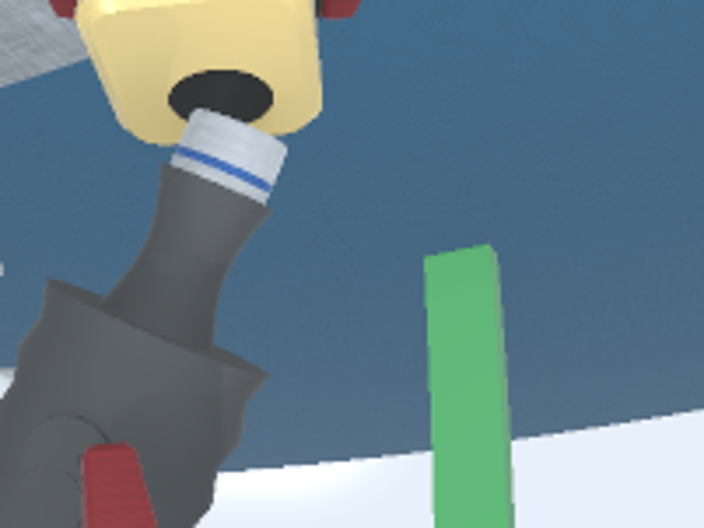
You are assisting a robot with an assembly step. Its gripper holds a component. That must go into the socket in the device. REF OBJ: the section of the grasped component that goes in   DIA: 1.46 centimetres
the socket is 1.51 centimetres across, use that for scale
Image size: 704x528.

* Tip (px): [241, 128]
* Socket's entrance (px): [221, 99]
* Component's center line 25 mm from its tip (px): [172, 290]
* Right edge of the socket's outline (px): [273, 98]
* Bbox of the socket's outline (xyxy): [168, 69, 273, 128]
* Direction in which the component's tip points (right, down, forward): [0.39, -0.92, 0.07]
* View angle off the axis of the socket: 56°
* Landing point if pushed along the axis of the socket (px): [240, 105]
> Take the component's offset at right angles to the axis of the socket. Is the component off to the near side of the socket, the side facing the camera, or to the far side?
far
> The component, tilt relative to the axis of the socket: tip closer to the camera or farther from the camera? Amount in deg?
25° closer
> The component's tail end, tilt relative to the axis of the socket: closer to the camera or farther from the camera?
Farther
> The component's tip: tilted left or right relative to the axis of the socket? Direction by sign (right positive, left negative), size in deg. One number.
24
